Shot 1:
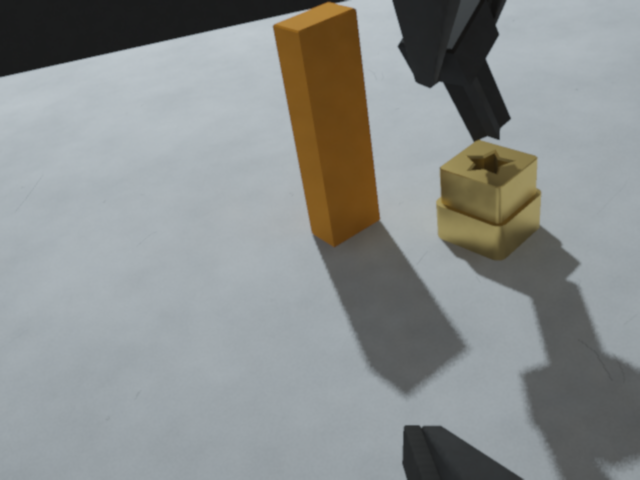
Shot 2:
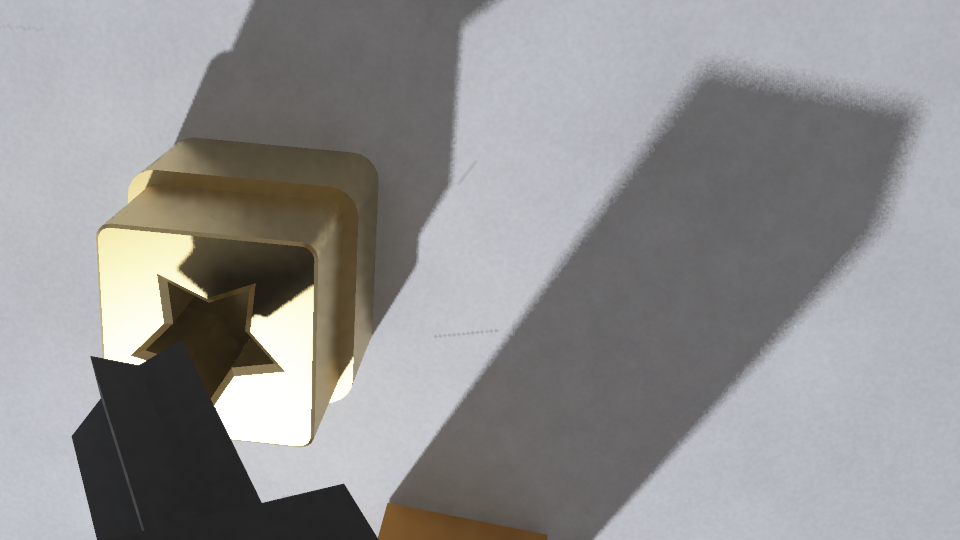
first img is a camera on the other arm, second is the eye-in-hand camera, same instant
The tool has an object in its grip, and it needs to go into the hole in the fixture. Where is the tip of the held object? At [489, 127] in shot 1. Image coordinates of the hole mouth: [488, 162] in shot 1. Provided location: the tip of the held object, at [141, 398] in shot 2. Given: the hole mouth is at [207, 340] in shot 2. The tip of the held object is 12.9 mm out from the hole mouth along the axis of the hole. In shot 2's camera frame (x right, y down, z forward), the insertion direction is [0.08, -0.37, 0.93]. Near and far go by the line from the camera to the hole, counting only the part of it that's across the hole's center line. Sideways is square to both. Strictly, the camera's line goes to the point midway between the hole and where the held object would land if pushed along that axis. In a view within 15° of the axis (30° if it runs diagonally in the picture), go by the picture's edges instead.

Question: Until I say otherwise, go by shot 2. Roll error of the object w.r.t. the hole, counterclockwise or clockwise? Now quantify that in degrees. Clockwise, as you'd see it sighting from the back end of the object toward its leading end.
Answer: counterclockwise, 4 degrees

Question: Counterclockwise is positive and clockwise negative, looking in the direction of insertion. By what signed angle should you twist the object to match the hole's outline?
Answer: -4°
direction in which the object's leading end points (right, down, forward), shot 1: [0.47, 0.45, 0.76]
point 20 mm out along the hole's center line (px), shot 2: [150, 419]
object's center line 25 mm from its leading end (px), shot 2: [186, 517]

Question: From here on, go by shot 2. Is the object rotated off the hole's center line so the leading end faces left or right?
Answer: left

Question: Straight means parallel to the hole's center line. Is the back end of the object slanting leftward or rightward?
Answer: It slants rightward.
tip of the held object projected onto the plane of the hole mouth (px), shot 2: [178, 349]
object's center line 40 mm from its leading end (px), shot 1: [457, 58]
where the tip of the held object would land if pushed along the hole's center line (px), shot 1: [489, 156]
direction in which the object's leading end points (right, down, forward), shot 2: [-0.42, -0.36, 0.83]

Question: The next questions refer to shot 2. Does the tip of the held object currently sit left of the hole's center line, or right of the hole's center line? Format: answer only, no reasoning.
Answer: left
